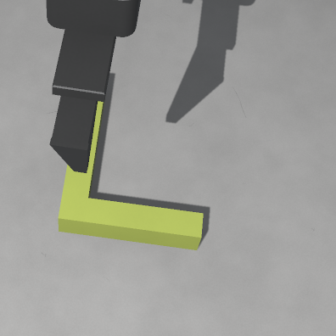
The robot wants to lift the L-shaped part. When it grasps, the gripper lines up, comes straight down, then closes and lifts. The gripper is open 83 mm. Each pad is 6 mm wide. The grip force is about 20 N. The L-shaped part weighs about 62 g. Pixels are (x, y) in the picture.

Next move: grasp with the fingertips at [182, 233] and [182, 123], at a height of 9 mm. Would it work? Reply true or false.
false
